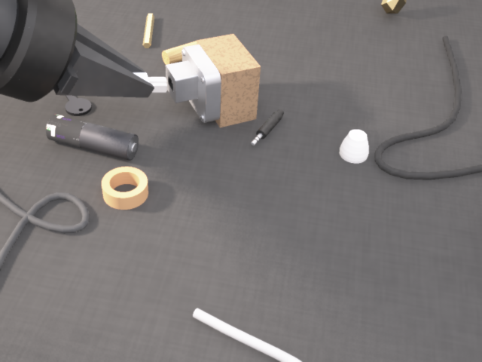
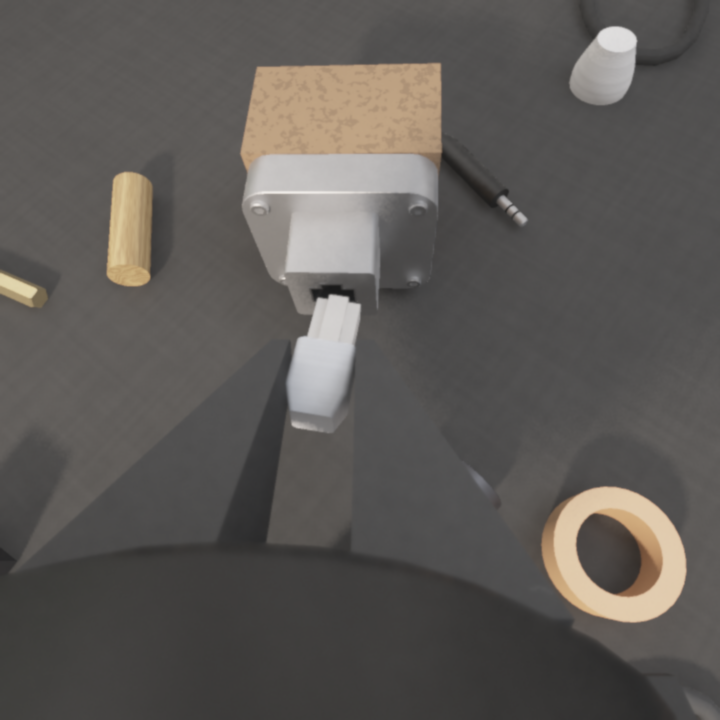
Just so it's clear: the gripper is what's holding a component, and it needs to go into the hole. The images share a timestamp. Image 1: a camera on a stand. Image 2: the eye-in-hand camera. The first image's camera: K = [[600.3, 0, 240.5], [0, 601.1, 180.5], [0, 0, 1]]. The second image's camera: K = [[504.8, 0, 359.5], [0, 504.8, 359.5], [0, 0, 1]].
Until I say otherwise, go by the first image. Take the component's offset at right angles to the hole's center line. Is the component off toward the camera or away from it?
toward
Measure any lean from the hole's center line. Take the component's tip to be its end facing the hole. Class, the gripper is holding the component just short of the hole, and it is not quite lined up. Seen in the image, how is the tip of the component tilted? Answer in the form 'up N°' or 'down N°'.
down 11°
